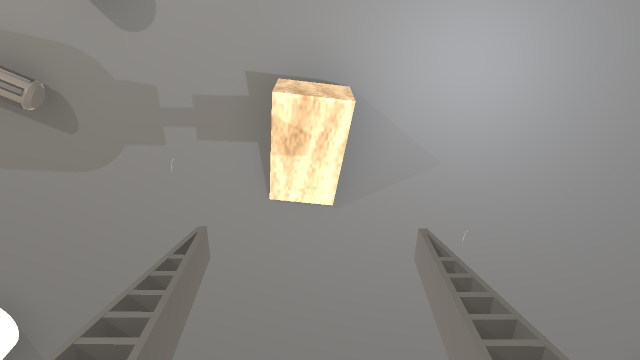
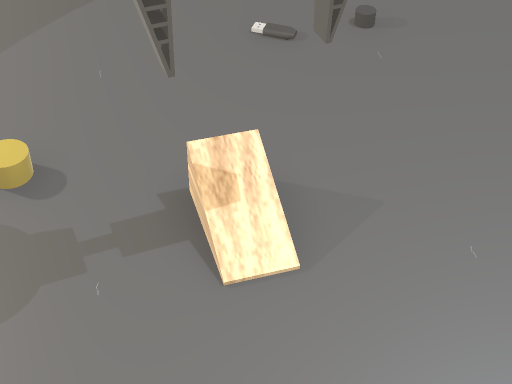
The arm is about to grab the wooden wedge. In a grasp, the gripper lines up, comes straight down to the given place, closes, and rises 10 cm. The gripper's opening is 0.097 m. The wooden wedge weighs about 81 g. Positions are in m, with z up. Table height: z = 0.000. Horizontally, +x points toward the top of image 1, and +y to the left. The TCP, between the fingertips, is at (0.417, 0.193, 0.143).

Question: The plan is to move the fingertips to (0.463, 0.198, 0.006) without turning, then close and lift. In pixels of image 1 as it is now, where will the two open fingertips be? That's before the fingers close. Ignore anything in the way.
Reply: (240, 84) and (372, 86)

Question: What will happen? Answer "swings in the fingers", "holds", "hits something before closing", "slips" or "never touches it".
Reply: holds

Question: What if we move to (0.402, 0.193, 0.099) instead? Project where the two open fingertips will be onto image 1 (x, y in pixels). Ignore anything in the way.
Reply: (230, 221) and (396, 223)

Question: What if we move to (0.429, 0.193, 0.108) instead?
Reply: (222, 186) and (403, 188)

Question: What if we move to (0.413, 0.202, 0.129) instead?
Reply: (198, 233) and (391, 235)

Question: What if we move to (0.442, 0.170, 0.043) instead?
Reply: (275, 127) and (419, 129)

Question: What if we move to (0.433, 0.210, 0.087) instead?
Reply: (199, 164) and (367, 166)

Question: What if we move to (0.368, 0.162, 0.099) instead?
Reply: (285, 269) and (441, 270)

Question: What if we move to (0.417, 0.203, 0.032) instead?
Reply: (232, 156) and (367, 158)

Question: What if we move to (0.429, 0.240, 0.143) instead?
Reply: (101, 219) and (316, 221)
